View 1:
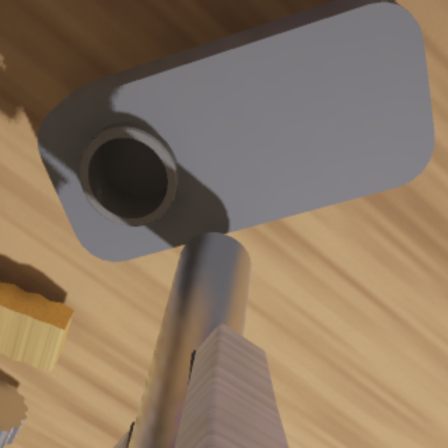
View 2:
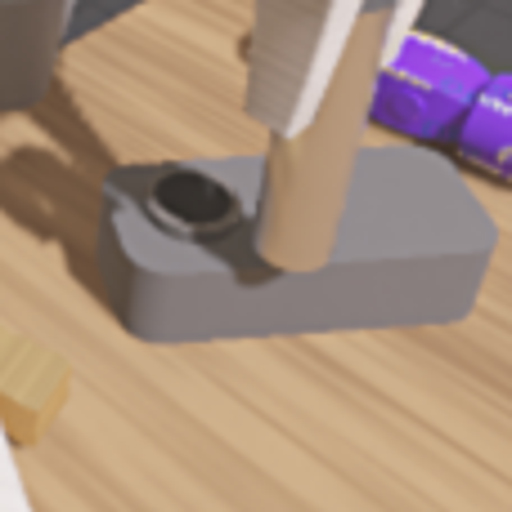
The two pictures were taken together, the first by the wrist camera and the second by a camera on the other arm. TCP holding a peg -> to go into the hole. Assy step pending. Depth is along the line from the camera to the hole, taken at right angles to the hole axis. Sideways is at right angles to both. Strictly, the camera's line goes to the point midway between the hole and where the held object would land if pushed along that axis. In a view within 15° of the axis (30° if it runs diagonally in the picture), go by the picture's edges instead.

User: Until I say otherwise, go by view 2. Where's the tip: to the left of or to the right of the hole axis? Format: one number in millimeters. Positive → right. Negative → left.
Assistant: 19.8

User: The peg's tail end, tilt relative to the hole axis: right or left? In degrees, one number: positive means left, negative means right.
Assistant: 0.8

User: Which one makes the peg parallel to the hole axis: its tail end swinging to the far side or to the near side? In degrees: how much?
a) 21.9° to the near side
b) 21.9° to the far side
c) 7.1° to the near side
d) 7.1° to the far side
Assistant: d

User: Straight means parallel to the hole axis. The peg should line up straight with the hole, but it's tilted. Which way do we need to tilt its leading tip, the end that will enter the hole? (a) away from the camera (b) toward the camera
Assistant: b

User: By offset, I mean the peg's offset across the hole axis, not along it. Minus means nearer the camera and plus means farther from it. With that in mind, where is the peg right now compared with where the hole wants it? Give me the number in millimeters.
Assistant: -12.3 mm
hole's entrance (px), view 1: (127,179)
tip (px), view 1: (215,265)
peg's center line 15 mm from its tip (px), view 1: (207,307)
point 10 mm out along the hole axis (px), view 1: (118,196)
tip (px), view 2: (292,239)
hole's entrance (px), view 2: (192,197)
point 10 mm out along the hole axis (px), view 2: (198,160)
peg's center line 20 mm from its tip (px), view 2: (307,169)
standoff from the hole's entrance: 6.0 mm
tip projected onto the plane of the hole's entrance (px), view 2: (287,261)
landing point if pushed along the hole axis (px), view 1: (217,254)

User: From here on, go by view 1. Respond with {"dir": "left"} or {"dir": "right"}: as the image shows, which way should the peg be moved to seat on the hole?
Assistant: {"dir": "left"}

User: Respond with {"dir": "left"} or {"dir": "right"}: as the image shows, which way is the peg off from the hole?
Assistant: {"dir": "right"}
